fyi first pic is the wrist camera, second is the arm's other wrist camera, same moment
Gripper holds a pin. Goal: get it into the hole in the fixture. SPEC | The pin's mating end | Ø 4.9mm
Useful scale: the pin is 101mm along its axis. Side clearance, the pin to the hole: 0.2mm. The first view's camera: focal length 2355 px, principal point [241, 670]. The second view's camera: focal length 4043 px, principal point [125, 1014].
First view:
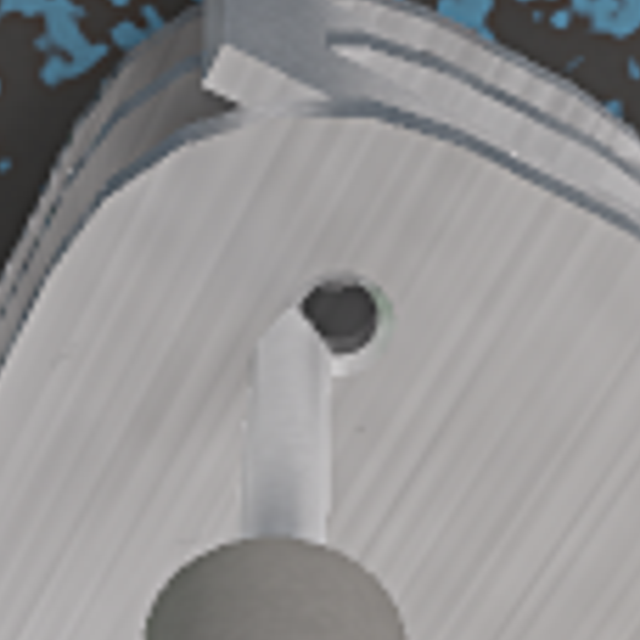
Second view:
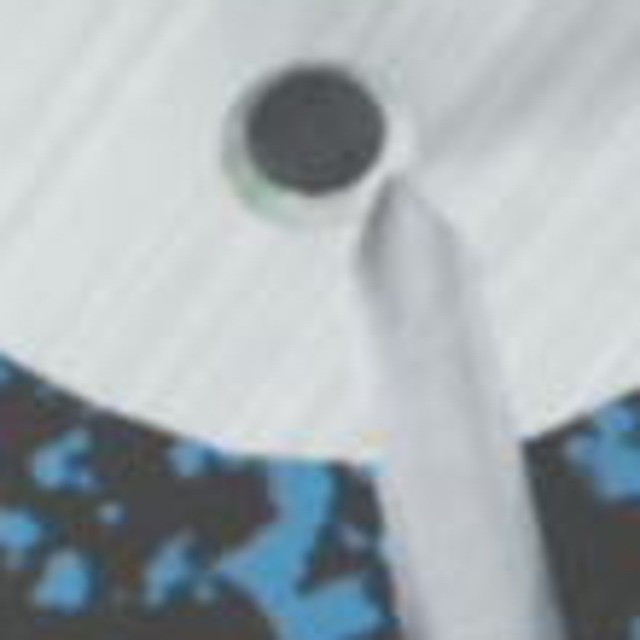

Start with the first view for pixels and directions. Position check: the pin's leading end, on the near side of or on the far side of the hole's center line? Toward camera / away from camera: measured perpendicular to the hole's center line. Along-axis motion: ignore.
Near side
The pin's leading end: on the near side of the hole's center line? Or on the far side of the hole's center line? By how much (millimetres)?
1.2 mm to the near side
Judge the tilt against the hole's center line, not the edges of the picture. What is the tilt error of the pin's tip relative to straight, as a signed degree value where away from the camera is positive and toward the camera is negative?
-2°
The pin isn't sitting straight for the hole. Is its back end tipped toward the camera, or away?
Away
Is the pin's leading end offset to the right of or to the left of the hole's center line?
Left
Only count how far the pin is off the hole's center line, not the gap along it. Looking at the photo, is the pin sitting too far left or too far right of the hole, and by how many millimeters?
Too far left, 2.8 mm
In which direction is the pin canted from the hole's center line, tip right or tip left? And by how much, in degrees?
3° right
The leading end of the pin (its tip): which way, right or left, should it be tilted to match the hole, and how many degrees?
Left, 3°
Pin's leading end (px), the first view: [293, 311]
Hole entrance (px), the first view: [339, 324]
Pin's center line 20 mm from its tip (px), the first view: [285, 460]
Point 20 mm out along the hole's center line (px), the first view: [351, 464]
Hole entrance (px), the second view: [316, 147]
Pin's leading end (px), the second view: [392, 179]
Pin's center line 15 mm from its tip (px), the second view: [434, 391]
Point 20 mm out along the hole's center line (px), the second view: [338, 451]
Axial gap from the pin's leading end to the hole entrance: 0.2 mm
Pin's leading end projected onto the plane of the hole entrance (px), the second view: [392, 176]
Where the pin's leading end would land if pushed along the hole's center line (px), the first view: [293, 310]
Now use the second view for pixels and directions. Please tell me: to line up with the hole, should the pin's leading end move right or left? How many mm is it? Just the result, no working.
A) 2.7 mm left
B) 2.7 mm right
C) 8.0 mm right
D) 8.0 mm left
A
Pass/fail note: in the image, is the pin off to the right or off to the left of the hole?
Off to the right
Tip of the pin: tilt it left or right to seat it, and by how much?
Right by 3°
